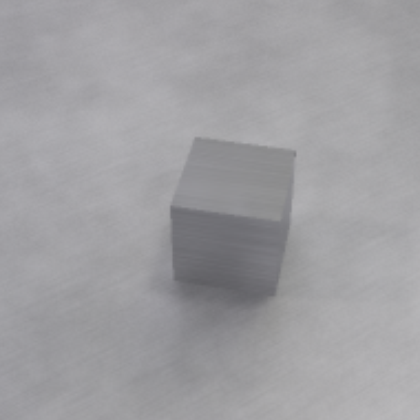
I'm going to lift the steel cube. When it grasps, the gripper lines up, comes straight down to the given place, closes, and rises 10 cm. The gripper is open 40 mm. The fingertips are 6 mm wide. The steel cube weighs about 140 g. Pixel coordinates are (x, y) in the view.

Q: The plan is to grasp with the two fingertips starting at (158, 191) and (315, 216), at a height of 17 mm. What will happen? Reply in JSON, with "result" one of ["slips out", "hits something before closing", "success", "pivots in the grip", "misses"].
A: {"result": "success"}
